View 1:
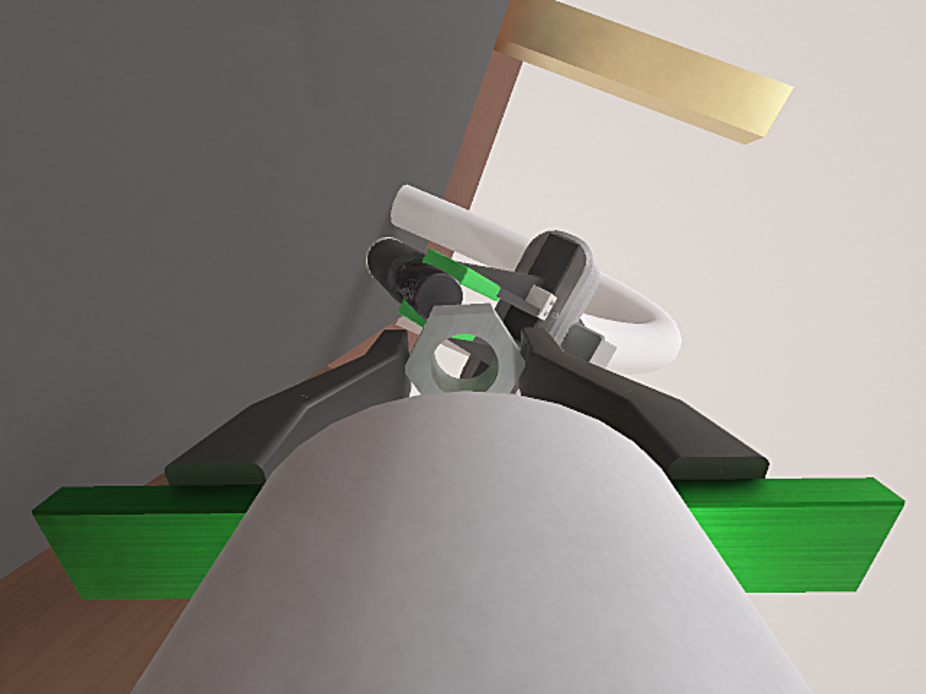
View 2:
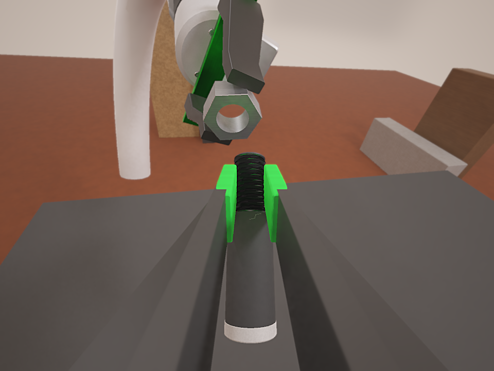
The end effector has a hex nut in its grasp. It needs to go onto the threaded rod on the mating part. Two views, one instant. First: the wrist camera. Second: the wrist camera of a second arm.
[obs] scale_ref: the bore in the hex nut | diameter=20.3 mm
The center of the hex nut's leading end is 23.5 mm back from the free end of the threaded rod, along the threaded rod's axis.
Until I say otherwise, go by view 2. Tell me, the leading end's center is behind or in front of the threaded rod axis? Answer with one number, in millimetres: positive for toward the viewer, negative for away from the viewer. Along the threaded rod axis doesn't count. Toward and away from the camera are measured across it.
6
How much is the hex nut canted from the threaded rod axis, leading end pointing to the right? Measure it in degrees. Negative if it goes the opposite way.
5
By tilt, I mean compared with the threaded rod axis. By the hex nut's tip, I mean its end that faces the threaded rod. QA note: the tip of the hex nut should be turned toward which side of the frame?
Left
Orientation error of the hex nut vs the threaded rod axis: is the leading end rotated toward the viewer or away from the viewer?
Toward
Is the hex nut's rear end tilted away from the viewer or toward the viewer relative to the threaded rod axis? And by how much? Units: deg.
22° away
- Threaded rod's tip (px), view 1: (440, 298)
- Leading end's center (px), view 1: (464, 350)
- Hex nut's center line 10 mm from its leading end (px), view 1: (464, 359)
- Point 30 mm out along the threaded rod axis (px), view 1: (471, 322)
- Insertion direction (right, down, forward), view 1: [-0.37, -0.35, 0.86]
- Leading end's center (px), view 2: (232, 119)
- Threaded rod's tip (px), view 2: (249, 158)
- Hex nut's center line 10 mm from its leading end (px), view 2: (231, 110)
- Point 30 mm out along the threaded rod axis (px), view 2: (249, 116)
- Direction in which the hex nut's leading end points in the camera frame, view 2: [0.09, 0.77, -0.63]
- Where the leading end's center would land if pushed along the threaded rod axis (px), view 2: (232, 153)
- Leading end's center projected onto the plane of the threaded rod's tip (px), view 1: (441, 329)
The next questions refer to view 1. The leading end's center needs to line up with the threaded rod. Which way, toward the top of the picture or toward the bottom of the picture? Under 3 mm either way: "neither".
Up
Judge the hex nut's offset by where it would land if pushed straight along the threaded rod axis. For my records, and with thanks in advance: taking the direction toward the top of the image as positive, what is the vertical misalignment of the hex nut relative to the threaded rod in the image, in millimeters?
-12 mm
